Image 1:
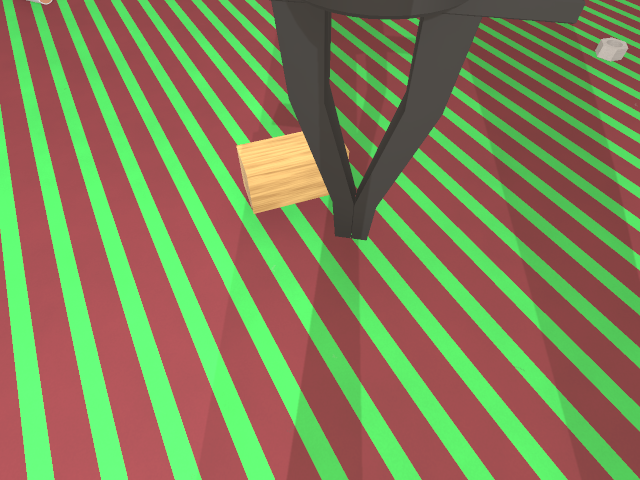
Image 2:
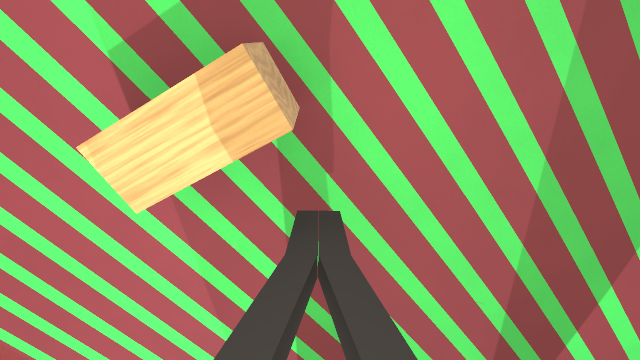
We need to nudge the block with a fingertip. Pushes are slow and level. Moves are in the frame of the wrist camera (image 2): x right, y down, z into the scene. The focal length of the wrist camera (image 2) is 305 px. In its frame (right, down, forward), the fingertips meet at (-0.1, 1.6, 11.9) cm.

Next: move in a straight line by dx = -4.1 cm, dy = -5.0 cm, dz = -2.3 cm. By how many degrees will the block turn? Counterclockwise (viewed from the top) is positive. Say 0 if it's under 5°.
42
